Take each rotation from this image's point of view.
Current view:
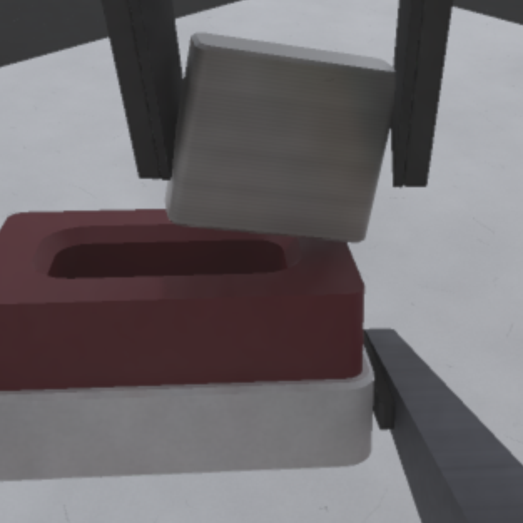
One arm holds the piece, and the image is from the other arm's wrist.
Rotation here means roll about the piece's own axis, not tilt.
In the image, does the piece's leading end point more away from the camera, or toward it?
Away

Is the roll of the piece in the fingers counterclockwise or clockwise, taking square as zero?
Counterclockwise
